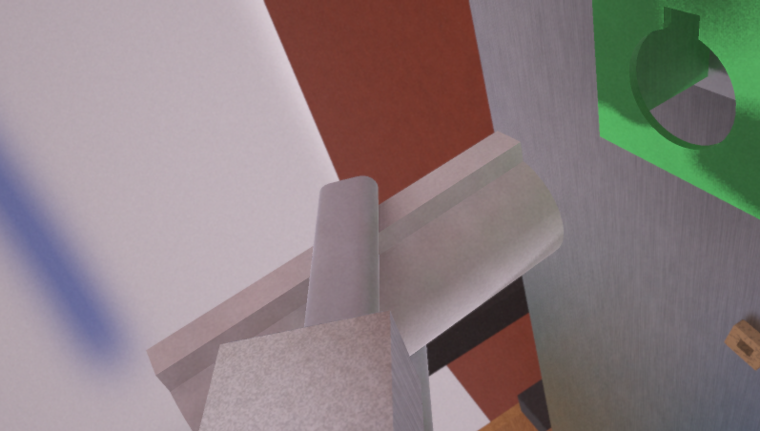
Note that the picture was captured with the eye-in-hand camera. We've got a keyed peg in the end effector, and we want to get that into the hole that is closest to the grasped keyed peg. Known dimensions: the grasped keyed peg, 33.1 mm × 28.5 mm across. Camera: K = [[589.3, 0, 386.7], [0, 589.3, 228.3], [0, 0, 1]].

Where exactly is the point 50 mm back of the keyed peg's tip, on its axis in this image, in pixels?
[344, 320]

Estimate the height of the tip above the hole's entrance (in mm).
44.0 mm

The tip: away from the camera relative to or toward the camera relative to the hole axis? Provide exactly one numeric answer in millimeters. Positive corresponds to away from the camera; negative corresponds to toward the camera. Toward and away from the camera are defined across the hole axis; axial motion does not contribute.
10.0

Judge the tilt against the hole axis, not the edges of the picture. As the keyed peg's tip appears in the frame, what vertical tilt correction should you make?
Tip tilted down

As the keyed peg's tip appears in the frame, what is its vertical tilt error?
Tip tilted up

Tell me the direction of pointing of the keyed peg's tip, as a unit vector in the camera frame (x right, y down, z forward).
[0.81, -0.52, 0.27]

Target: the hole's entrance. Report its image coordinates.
[678, 91]

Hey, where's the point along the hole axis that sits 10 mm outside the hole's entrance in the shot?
[645, 110]

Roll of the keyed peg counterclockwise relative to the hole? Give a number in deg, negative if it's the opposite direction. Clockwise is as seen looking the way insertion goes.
0

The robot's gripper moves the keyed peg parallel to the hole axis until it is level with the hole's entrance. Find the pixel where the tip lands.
[660, 117]

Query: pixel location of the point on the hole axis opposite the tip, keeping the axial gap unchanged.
[526, 180]

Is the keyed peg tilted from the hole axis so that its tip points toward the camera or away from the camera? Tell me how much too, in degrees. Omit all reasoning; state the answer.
away, 5°

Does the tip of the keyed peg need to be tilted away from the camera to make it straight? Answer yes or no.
no

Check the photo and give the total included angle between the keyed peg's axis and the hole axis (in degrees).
6°
